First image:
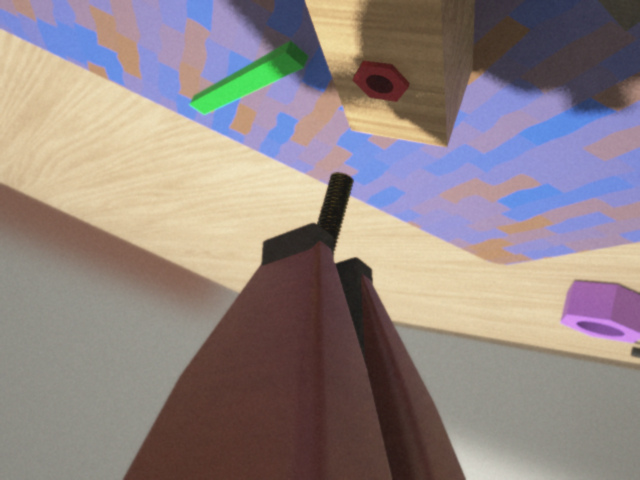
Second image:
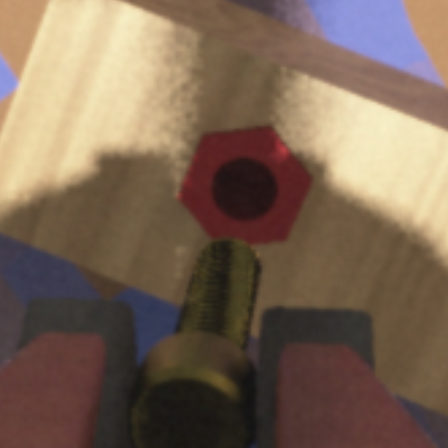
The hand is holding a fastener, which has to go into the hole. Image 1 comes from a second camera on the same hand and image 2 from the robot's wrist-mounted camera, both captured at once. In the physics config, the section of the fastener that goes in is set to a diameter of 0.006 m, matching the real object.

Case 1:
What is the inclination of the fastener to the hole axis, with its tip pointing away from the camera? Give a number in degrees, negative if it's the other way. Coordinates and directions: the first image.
2

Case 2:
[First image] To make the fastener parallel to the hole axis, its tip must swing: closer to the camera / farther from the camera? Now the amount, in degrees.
2° closer

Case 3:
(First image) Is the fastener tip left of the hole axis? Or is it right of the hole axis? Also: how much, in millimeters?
0.4 mm left

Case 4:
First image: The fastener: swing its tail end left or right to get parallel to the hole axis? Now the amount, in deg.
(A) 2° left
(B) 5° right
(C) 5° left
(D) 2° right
C
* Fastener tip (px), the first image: [342, 177]
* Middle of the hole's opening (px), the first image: [379, 84]
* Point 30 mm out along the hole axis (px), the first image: [340, 188]
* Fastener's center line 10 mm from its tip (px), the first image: [331, 215]
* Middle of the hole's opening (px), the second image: [244, 189]
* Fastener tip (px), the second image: [228, 266]
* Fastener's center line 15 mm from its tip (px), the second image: [209, 342]
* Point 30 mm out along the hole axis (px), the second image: [226, 283]
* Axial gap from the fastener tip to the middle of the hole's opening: 27.0 mm
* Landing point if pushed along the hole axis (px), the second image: [244, 184]
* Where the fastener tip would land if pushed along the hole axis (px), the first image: [377, 84]
